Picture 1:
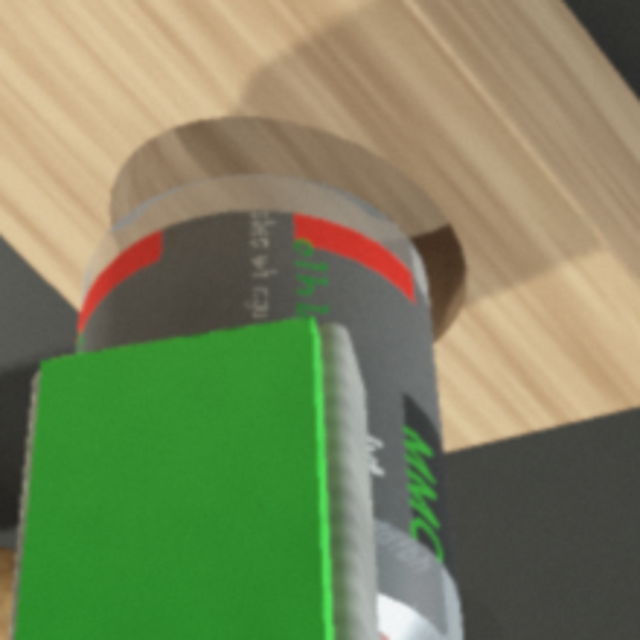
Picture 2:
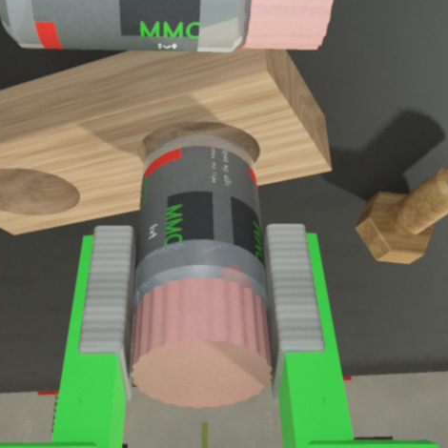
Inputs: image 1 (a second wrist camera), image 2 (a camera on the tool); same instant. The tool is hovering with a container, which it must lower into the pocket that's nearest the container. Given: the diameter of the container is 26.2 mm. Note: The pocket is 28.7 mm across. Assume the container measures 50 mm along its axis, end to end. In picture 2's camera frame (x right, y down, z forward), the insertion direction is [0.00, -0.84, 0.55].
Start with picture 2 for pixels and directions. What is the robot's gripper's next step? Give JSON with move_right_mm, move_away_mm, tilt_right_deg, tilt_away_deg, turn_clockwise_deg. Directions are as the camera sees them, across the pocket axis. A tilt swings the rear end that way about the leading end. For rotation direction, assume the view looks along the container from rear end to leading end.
{"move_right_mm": 0.0, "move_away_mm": -1.6, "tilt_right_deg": 0, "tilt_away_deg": 16, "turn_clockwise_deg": 0}
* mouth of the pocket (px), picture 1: [284, 251]
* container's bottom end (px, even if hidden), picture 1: [254, 280]
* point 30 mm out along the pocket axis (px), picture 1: [173, 577]
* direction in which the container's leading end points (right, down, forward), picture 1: [0.00, -0.66, 0.76]
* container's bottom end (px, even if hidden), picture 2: [198, 168]
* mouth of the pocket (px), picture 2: [198, 153]
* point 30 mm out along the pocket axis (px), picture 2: [199, 278]
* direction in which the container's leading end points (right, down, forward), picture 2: [0.00, -0.66, 0.76]
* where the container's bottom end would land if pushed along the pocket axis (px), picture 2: [198, 156]
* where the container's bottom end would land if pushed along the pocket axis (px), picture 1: [264, 250]
